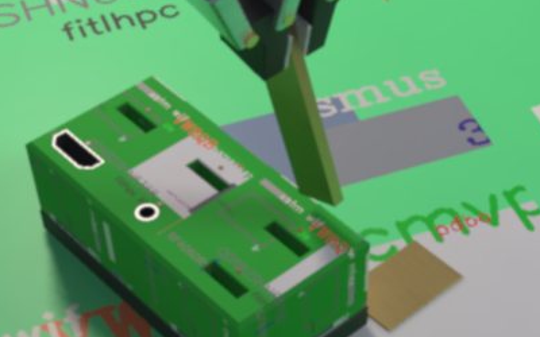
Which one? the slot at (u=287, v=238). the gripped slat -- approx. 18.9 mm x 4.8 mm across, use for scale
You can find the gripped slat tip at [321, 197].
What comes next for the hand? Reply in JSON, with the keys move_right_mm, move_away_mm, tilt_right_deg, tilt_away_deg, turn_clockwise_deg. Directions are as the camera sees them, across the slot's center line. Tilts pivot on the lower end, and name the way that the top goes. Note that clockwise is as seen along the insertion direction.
{"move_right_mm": -12.7, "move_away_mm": -13.0, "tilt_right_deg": 14, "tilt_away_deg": -10, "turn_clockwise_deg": 4}

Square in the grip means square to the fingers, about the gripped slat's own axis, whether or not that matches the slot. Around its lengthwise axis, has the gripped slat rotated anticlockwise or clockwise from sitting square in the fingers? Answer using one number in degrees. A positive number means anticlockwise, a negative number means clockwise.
4

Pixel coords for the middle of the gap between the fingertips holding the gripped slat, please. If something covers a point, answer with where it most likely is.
[272, 41]

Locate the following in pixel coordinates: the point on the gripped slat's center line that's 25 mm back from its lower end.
[304, 139]

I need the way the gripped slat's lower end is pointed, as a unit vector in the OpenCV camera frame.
[0.23, 0.71, 0.67]

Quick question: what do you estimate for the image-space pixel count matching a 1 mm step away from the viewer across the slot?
2.0

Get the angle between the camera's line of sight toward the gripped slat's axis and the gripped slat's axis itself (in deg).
57

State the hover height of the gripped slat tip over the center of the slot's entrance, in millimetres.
8.4

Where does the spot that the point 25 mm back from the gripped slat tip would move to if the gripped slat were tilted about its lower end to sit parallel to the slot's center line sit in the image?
[322, 145]

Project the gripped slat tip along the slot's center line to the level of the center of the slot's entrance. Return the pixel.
[321, 213]
